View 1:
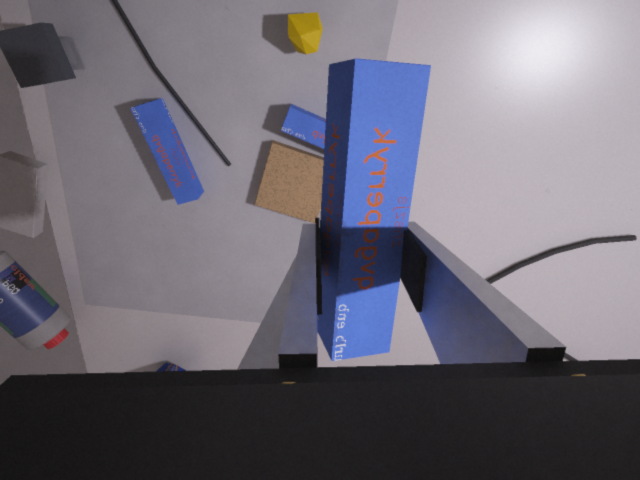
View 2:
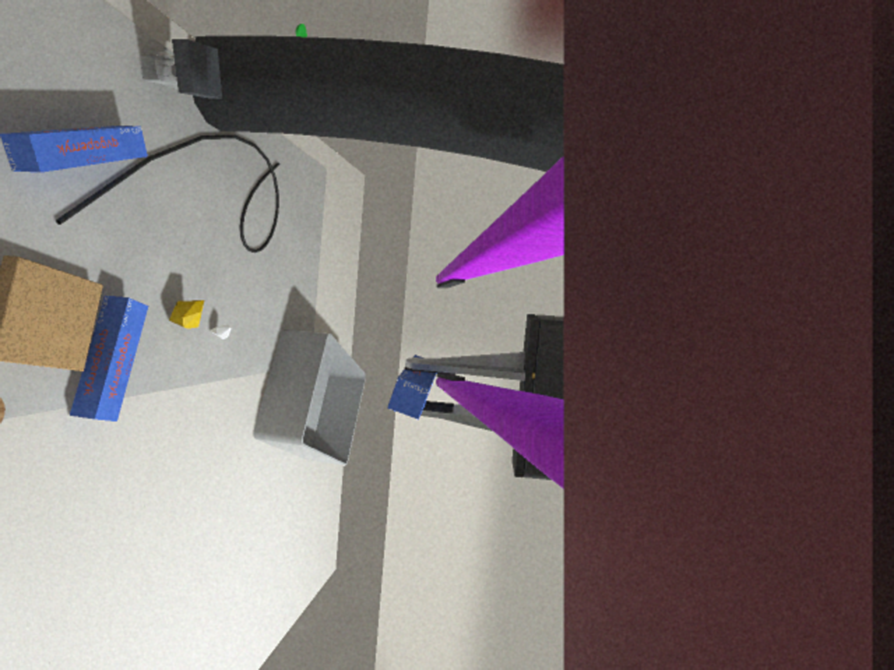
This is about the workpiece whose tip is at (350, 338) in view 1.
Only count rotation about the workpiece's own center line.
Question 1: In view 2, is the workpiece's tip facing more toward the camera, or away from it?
Toward
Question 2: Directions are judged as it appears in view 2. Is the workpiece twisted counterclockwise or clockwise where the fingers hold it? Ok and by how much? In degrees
15 deg clockwise
